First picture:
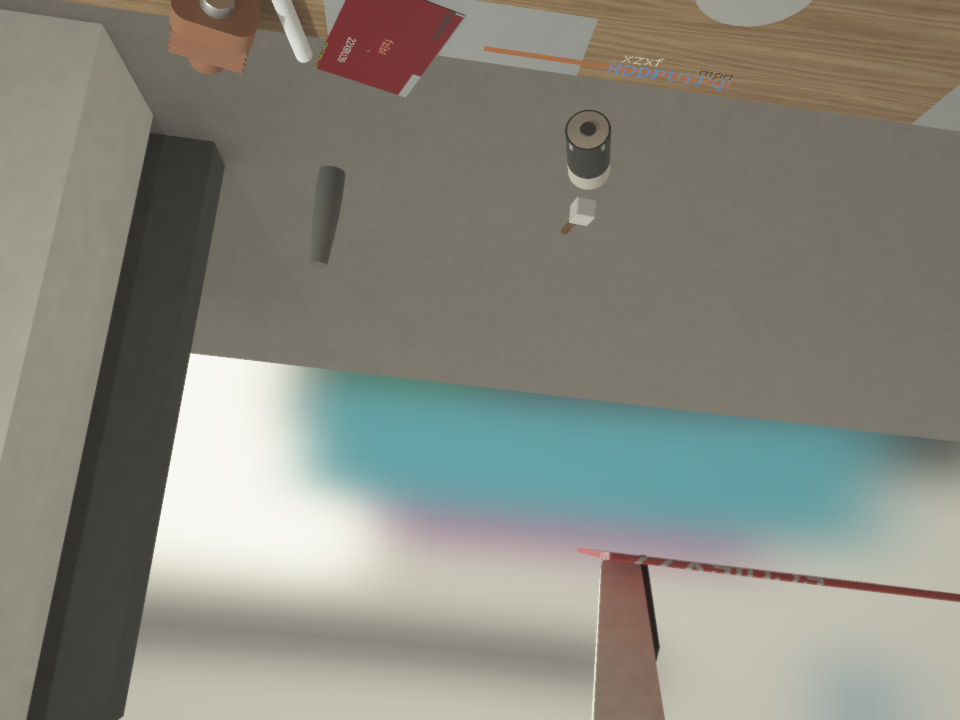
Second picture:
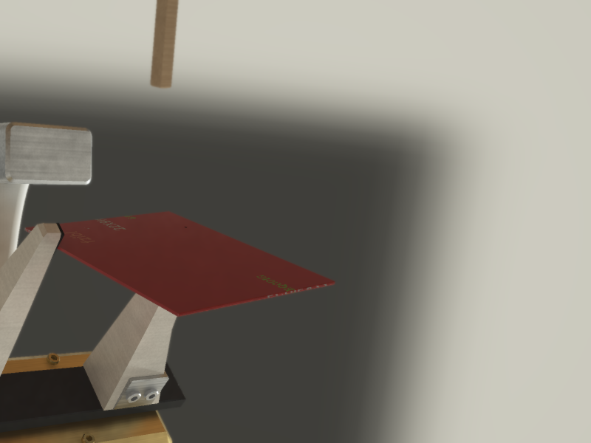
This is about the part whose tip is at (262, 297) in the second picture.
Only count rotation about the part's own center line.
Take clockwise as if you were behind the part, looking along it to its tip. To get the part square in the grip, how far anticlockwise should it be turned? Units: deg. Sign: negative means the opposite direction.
8.0
